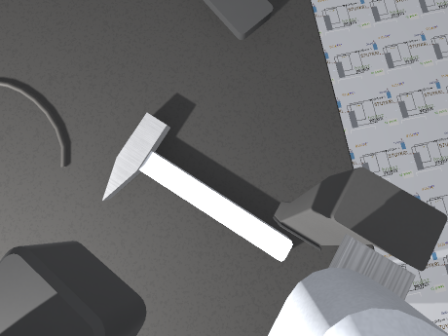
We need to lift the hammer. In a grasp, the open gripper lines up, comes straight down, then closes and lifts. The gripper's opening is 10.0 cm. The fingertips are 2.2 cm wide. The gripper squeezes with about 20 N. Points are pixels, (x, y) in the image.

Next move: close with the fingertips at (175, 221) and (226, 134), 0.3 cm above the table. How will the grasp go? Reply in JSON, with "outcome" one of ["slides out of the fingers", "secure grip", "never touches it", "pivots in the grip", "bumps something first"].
{"outcome": "secure grip"}
